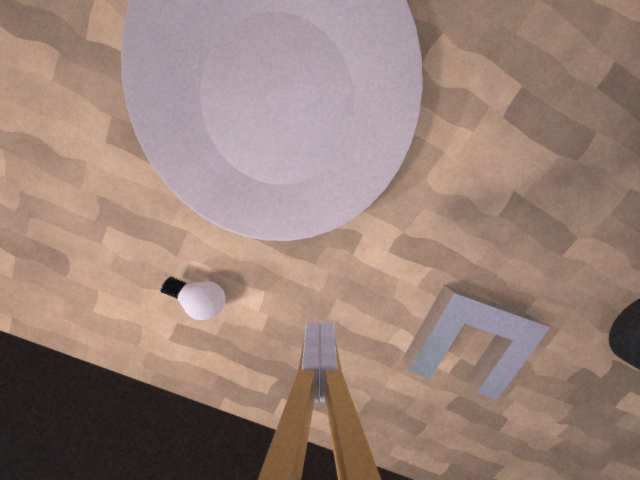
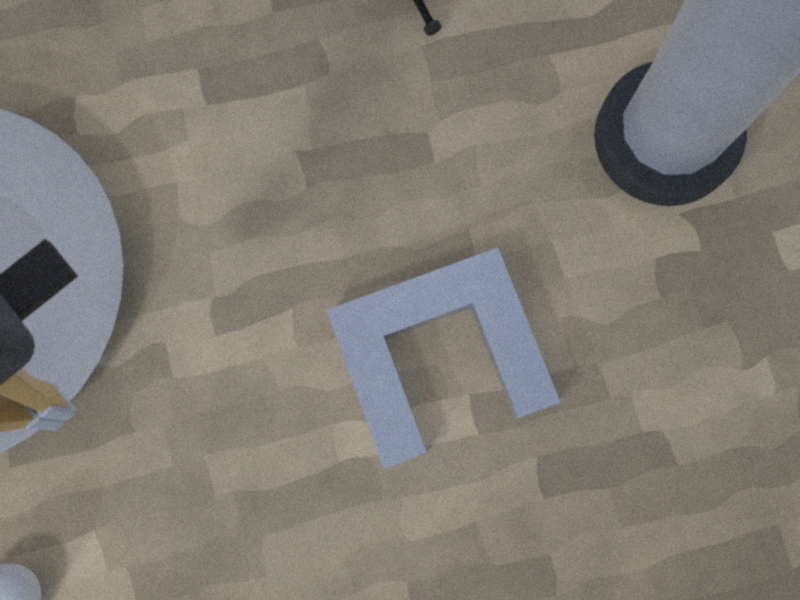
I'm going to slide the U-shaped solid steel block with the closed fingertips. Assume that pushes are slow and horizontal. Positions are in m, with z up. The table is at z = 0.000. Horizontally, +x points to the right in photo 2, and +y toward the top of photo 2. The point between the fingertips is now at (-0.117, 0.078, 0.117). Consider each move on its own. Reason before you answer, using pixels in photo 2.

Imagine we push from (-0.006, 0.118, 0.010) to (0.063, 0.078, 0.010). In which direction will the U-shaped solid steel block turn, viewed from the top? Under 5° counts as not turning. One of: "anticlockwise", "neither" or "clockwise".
Center of mass: (436, 344)
Path: (319, 350) to (436, 418)
Looking along the push, its line passes 0.038 m right of the center of mass.
Pushing on the right turns it counterclockwise.
Answer: anticlockwise

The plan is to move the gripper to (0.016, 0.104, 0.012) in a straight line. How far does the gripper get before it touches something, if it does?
Path of the gripper's tip: (55, 406) to (356, 373)
Height above the table: 0.117 m to 0.012 m
After 0.161 m, a finger hits the U-shaped solid steel block at (353, 384).
Answer: About 0.161 m

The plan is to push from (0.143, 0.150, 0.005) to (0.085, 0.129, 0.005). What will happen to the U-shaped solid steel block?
Center of mass: (436, 344)
Path: (567, 297) to (471, 333)
The line of the push goes through the center of mass.
That leaves almost no lever to turn it.
Answer: It slides along with almost no turn.

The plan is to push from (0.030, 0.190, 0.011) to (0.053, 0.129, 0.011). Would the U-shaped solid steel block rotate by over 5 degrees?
Center of mass: (436, 344)
Path: (380, 232) to (418, 332)
Looking along the push, its line passes 0.007 m right of the center of mass.
Pushing on the right turns it counterclockwise.
Answer: Yes.

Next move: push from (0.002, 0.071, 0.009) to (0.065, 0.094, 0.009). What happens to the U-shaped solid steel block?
Center of mass: (436, 344)
Path: (332, 430) to (439, 390)
Looking along the push, its line passes 0.026 m right of the center of mass.
Pushing on the right turns it counterclockwise.
Answer: It slides, and turns counterclockwise by about 25° (seen from above).
